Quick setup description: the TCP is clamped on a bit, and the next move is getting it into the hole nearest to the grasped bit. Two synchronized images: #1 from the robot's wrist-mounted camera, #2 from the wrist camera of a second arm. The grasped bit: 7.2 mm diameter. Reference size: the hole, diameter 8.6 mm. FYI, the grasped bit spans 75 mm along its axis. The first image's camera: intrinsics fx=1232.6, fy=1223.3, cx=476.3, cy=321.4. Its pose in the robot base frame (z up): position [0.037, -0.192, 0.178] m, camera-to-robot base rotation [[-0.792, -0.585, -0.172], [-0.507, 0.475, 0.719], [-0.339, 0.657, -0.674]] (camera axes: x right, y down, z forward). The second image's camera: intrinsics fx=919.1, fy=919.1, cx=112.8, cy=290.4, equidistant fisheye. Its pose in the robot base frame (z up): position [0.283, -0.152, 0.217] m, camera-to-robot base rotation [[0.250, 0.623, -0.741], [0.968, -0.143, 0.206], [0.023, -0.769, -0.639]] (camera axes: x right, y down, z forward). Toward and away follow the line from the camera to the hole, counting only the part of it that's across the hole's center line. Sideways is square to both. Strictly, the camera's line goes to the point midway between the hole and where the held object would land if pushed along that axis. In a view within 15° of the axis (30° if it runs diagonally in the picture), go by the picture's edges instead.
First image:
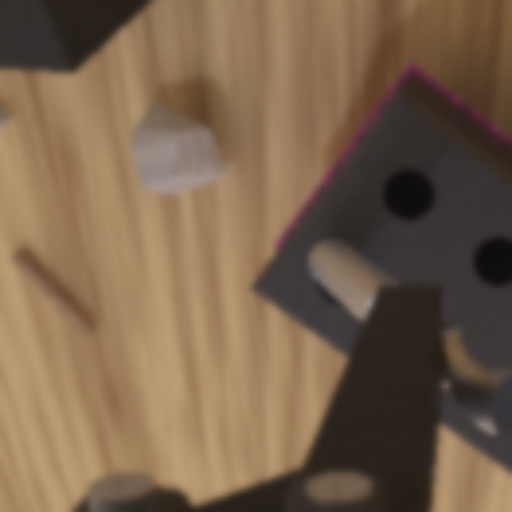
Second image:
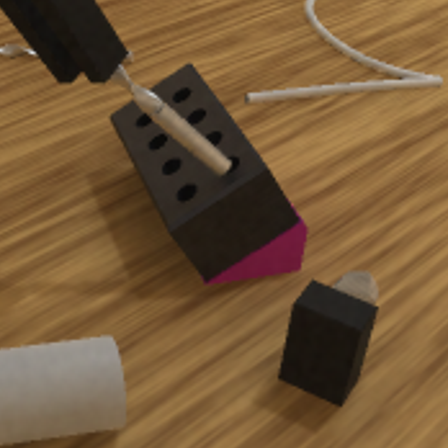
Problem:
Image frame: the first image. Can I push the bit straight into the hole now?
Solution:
No. Tilt the bit's back end 18.7° left and 10.9° farther from the camera, pivoting on its leading end. Move the bit 3.2 mm right and 2.8 mm farther from the camera. Then guide it straight in.
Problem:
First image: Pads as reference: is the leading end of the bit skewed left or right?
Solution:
left
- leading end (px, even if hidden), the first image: (329, 260)
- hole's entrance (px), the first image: (342, 280)
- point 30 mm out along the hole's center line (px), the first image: (318, 336)
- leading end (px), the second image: (225, 169)
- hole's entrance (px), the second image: (229, 164)
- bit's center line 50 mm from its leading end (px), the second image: (121, 79)
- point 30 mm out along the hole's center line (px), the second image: (191, 107)
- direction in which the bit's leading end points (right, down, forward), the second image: [0.74, 0.57, 0.36]
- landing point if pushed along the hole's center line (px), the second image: (227, 173)
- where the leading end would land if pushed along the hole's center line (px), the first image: (331, 257)
